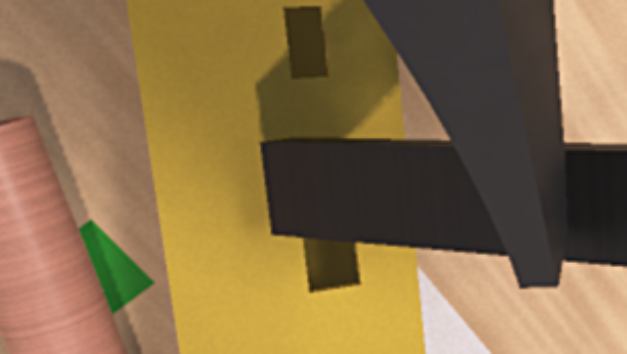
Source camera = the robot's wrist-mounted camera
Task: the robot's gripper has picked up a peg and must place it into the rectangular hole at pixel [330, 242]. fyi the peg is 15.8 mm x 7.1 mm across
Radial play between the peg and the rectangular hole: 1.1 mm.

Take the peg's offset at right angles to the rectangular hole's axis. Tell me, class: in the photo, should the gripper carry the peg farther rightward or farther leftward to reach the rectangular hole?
It should carry it farther rightward.
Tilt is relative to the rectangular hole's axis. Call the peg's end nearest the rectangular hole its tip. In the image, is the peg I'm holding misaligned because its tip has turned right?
No
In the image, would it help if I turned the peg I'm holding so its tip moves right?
Yes
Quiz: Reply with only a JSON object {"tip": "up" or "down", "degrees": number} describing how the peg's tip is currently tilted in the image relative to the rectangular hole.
{"tip": "down", "degrees": 3}
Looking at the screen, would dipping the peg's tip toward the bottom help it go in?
No
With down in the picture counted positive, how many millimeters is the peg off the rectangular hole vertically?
-13.1 mm
